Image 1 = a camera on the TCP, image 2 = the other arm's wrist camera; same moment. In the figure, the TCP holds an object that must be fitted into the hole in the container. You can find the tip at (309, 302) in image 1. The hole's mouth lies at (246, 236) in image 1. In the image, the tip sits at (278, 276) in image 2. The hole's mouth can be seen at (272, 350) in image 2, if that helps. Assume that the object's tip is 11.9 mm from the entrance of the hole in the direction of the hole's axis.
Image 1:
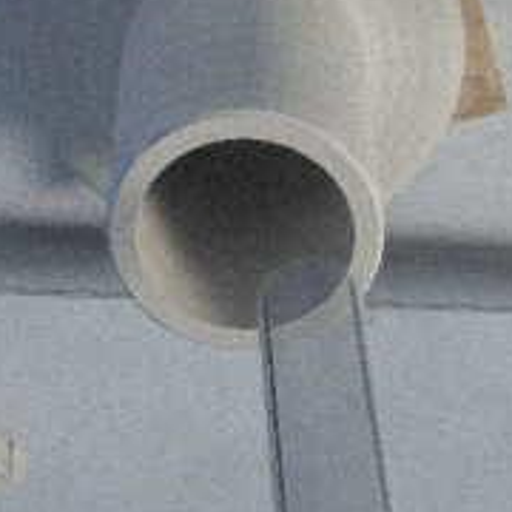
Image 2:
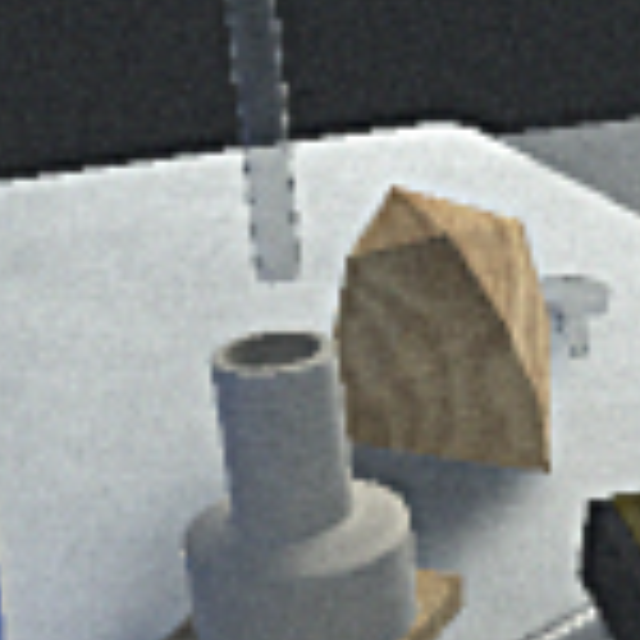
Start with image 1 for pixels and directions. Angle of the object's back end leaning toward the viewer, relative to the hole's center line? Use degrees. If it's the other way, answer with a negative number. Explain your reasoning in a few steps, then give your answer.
If it were straight, the object would be seen about 31° from end-on
It's seen about 32° from end-on
Its back end leans 32 - 31 = 1° away from the viewer, so its tip points toward the viewer
=> -1

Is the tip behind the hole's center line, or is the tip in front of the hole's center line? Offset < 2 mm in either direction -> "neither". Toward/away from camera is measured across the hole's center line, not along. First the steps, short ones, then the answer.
Image 1: tip at (309, 302), hole at (246, 236)
Image 2: tip at (278, 276), hole at (272, 350)
Let g be the gap along the axis, d the offset away from image 1's camera, and s the offset to the right in image 1
s ≈ 4.7 mm
In image 1 it looks 4.8 mm out along the axis: 0.49 g + 0.87 d - 0.03 s = 4.8
In image 2 it looks 12.5 mm out along the axis: 0.94 g - 0.26 d + 0.24 s = 12.5
Solving: g = 11.8 mm, d = -1.0 mm
=> neither

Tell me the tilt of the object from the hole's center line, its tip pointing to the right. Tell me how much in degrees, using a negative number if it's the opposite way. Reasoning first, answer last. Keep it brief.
Tip at (309, 302)
20 mm back along its center line: (329, 456)
If it were straight, that would be at (318, 455)
The difference has a component of 10.5 px to the right
At about 14.91 px/mm, that's 10.5 / 14.91 = 0.7 mm
Its back end leans asin(0.7 / 20) = 2° that way, so its tip points to the left
=> -2
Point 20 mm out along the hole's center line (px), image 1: (247, 373)
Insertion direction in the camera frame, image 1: [-0.13, -0.59, 0.80]
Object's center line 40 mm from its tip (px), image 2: (255, 47)
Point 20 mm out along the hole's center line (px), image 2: (257, 240)
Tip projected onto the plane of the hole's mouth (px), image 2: (287, 340)
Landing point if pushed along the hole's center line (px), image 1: (305, 224)

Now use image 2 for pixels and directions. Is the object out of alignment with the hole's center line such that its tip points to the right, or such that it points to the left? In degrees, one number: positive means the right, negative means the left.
-2
